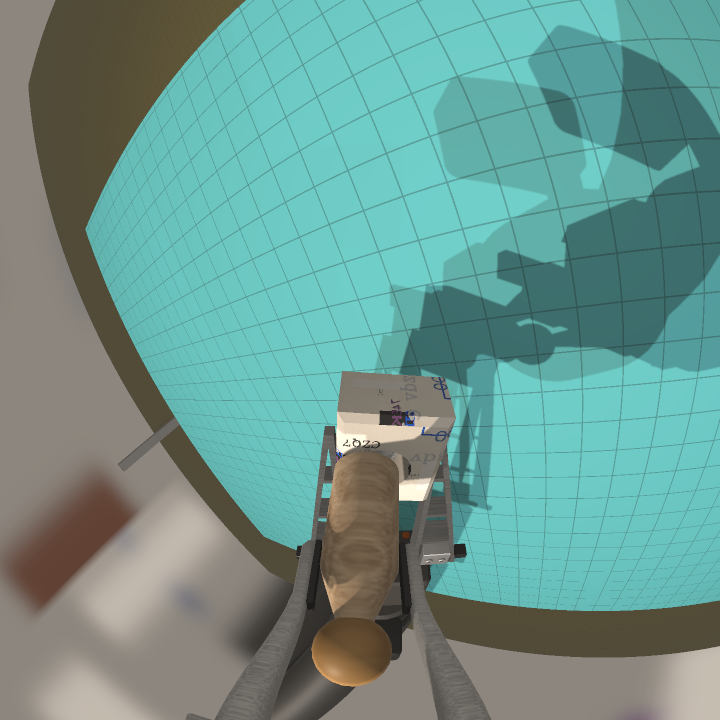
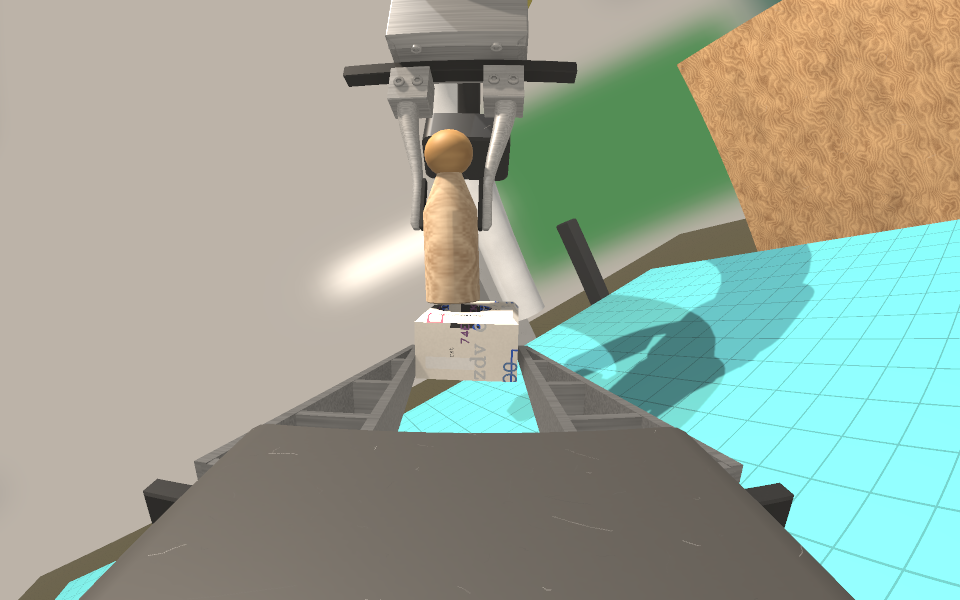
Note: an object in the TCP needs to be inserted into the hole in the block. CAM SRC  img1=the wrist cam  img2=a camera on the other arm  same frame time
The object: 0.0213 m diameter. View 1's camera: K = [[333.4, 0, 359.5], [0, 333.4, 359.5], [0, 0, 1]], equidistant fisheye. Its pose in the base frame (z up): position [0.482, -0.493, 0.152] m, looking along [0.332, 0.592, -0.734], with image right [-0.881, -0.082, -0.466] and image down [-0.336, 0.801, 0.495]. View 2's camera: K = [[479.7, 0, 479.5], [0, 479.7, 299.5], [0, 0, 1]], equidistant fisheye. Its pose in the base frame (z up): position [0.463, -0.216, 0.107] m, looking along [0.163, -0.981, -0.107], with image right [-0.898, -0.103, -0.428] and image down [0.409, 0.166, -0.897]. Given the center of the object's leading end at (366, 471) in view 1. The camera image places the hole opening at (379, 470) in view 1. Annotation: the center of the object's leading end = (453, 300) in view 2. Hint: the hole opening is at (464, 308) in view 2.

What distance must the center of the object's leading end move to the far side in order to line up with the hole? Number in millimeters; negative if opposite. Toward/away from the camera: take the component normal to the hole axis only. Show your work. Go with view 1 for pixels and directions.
View 1: leading end at (366, 471), hole at (379, 470)
View 2: leading end at (453, 300), hole at (464, 308)
Let g be the gap along the axis, d the offset away from view 1's camera, and s the offset to the right in view 1
s ≈ -4.4 mm
In view 1 it looks 0.0 mm out along the axis: 0.8 g + 0.6 d + 0.01 s = 0.0
In view 2 it looks 2.8 mm out along the axis: 0.99 g - 0.15 d = 2.8
Solving: g = 2.4 mm, d = -3.1 mm
So: 3.1
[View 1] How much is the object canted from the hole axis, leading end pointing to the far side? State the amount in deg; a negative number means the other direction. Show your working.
Leading end at (366, 471)
50 mm back along its center line: (354, 620)
If it were straight, that would be at (363, 621)
The difference has a component of 0.3 px to the near side
At about 0.71 px/mm, that's 0.3 / 0.71 = 0.4 mm
Its back end leans asin(0.4 / 50) = 0° that way
So: 0
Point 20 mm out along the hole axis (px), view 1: (380, 521)
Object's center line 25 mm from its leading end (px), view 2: (451, 237)
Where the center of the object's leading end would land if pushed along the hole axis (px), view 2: (453, 306)
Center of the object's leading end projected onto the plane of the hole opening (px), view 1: (366, 465)
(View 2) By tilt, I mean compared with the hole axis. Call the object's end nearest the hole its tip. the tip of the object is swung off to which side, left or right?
right
